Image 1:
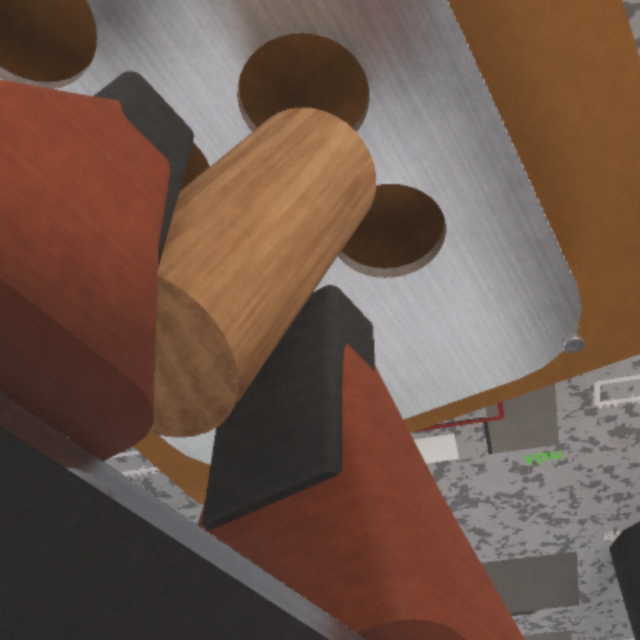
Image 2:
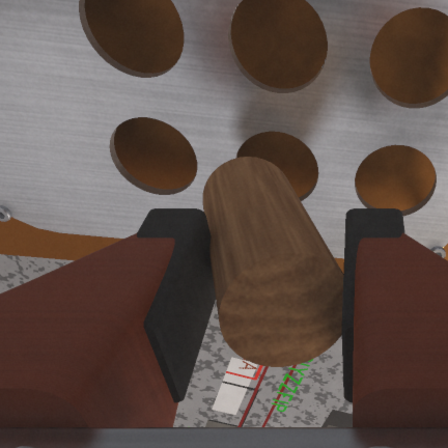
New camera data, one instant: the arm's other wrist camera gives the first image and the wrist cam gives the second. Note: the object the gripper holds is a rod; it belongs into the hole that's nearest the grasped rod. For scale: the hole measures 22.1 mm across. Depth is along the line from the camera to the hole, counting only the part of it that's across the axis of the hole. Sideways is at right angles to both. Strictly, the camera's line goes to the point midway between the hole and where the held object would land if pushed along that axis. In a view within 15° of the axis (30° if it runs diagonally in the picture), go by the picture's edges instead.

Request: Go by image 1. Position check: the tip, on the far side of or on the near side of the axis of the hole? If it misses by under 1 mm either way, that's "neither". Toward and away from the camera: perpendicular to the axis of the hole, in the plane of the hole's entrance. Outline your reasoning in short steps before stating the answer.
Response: Image 1: tip at (310, 174), hole at (303, 98)
Image 2: tip at (248, 200), hole at (276, 170)
Let g be the gap along the axis, d the offset away from image 1's camera, and s the offset to the right in image 1
s ≈ 1.8 mm
In image 1 it looks 11.3 mm out along the axis: 0.45 g + 0.9 d - 0.01 s = 11.3
In image 2 it looks 8.5 mm out along the axis: 0.5 g - 0.31 d + 0.81 s = 8.5
Solving: g = 16.7 mm, d = 4.2 mm
Answer: far side
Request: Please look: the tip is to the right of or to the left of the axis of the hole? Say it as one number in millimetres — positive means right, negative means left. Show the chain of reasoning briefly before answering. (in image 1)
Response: Tip at (310, 174), hole at (303, 98)
Gap along the axis ≈ 16.8 mm
Pushed straight in, it lands at (312, 122)
Its miss has a component of 10.8 px right
Scale that way ≈ 5.95 px/mm
Offset = 10.8 / 5.95 = 1.8 mm
Answer: 1.8
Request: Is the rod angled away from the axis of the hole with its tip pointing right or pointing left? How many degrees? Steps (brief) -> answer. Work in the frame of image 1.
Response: Tip at (310, 174)
30 mm back along its center line: (227, 266)
If it were straight, that would be at (305, 303)
The difference has a component of 79.4 px left
At about 8.12 px/mm, that's 79.4 / 8.12 = 9.8 mm
Its rear end leans asin(9.8 / 30) = 19° that way, so its tip points right
Answer: 19° right
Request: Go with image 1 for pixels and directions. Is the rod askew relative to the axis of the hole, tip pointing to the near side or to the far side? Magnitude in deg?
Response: 8° to the far side
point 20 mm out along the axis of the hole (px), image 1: (299, 160)
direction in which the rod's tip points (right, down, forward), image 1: [0.32, -0.50, 0.81]
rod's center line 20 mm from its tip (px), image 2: (260, 235)
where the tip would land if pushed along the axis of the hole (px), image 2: (259, 166)
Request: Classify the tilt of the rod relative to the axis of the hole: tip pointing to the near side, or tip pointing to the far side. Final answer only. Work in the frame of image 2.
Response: far side
